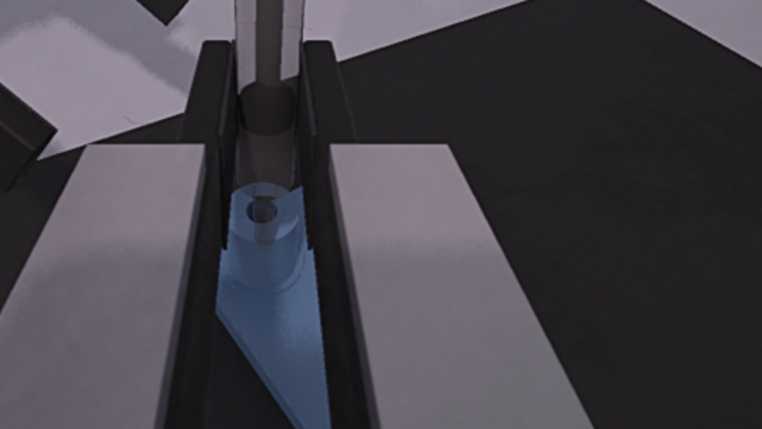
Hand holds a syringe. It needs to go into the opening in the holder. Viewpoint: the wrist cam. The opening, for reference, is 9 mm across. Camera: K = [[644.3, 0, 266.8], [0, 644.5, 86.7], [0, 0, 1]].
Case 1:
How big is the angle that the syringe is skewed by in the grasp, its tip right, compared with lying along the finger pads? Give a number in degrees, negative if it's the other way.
-1
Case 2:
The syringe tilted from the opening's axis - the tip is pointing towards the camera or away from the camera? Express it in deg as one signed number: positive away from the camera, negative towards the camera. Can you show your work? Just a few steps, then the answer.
If it were straight, the syringe would be seen about 36° from end-on
It's seen about 38° from end-on
Its back end leans 38 - 36 = 2° away from the camera, so its tip points towards the camera
Answer: -2
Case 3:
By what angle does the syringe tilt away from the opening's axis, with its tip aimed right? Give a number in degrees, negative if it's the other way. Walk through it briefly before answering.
Tip at x=263, y=242
50 mm back along its center line: x=267, y=101
If it were straight, that would be at x=262, y=105
The difference has a component of 4.6 px right
At about 4.48 px/mm, that's 4.6 / 4.48 = 1.0 mm
Its back end leans asin(1.0 / 50) = 1° that way, so its tip points left
Answer: -1
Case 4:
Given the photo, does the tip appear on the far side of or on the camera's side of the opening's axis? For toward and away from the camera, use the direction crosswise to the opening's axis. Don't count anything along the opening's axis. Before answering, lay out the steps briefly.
Tip at x=263, y=242, opening at x=261, y=210
Gap along the axis ≈ 0.5 mm
Pushed straight in, it lands at x=263, y=243
Its miss has a component of 32.6 px towards the camera
Scale that way ≈ 2.91 px/mm
Offset = 32.6 / 2.91 = 11.2 mm
Answer: camera's side
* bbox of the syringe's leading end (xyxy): [254, 235, 272, 249]
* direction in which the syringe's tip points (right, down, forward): [-0.02, 0.78, 0.62]
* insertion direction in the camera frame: [0.00, 0.76, 0.65]
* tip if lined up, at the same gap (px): x=261, y=209
